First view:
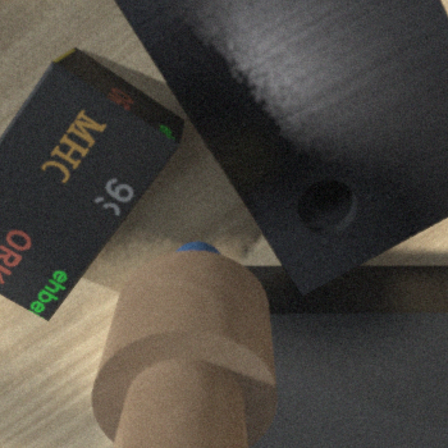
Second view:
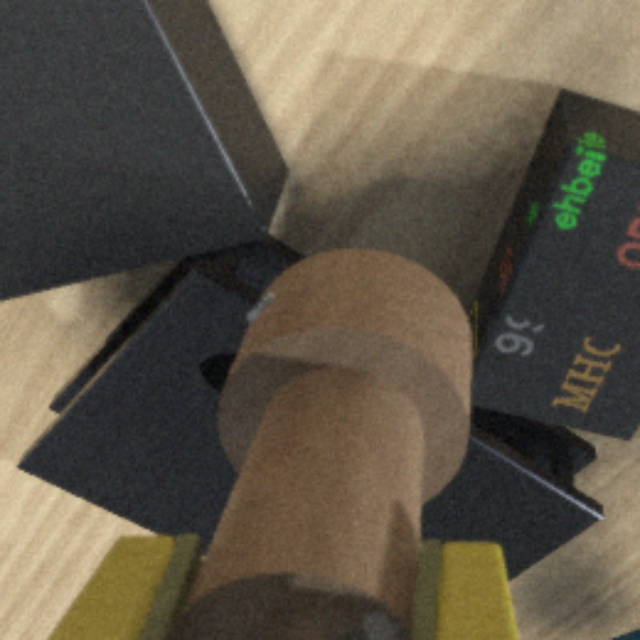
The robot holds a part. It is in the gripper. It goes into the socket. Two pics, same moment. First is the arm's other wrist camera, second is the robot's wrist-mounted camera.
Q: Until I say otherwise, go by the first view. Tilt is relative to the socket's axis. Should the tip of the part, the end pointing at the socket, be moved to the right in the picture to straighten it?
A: No

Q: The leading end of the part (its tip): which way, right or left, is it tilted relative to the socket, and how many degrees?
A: Right, 3°

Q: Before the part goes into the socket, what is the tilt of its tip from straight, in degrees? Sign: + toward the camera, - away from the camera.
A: +6°

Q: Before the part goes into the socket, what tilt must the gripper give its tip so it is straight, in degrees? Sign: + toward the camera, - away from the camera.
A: -6°

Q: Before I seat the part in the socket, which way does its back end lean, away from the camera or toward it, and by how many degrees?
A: Away from the camera, by 6 degrees.

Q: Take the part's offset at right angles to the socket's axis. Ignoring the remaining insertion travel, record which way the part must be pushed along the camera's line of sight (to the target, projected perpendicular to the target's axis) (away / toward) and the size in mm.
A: Toward, 8 mm

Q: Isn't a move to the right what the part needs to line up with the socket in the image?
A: Yes

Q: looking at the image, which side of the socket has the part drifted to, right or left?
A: left
